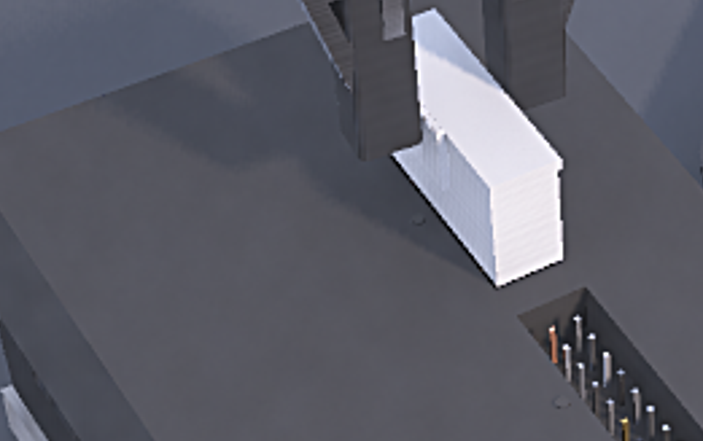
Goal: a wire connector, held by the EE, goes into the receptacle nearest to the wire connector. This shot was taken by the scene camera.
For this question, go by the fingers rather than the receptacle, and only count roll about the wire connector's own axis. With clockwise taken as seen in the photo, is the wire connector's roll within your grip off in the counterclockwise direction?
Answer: Yes
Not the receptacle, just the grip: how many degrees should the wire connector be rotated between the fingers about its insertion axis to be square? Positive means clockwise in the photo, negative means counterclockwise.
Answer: 4°
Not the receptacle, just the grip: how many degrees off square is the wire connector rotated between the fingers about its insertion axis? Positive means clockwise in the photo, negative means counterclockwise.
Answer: -4°
